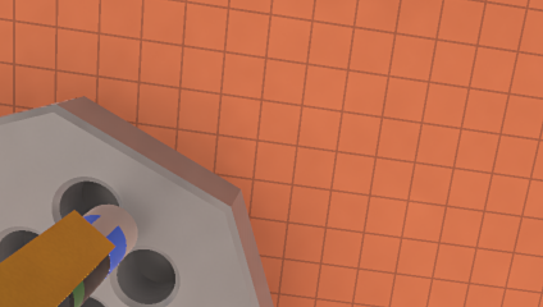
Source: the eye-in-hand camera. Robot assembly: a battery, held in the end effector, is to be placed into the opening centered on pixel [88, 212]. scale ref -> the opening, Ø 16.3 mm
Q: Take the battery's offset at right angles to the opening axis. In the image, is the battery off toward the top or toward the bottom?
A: Bottom

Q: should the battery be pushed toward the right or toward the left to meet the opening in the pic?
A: toward the left
